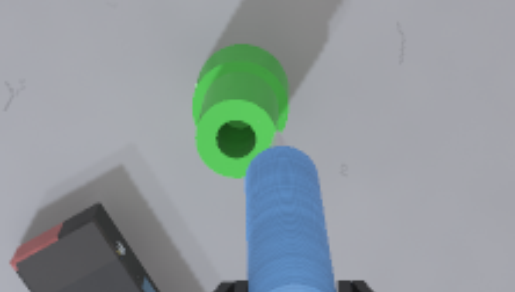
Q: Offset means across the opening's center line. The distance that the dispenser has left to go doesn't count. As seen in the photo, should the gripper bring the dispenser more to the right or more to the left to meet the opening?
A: It should bring it more to the left.
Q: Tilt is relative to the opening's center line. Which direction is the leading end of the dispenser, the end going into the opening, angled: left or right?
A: left
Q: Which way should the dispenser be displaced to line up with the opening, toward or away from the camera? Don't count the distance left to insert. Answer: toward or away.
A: away
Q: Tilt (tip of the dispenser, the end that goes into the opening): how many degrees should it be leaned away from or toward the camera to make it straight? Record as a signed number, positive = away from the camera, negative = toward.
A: 3°
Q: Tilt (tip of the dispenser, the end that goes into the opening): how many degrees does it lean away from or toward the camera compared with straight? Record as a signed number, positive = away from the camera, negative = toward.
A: -3°
